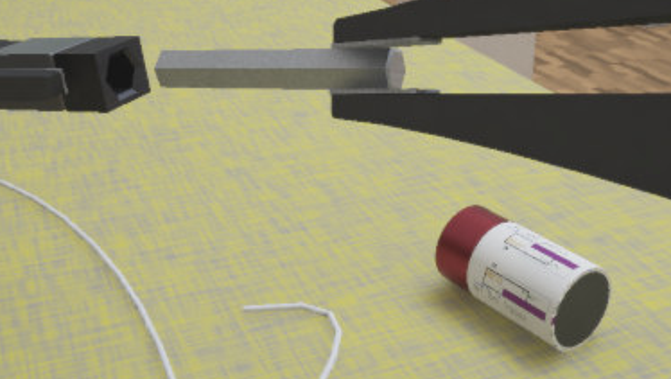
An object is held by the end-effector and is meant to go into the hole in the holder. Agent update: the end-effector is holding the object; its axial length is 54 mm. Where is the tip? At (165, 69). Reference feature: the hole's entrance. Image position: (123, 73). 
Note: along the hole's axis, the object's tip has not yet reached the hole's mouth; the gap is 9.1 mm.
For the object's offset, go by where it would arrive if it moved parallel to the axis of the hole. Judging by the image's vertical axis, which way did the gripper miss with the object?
Up
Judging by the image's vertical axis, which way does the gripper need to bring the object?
Down
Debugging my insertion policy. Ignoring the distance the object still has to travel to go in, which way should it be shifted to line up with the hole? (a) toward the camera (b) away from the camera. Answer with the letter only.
a
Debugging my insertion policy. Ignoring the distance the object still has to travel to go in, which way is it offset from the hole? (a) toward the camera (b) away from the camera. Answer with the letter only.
b
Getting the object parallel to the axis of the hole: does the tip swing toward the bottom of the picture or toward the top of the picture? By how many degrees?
0°
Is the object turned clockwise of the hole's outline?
Yes.
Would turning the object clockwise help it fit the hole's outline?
No.
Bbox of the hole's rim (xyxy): [109, 52, 137, 94]
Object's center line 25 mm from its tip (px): (265, 69)
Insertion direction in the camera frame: [-0.89, -0.03, 0.45]
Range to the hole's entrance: 20.0 cm
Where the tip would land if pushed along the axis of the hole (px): (132, 69)
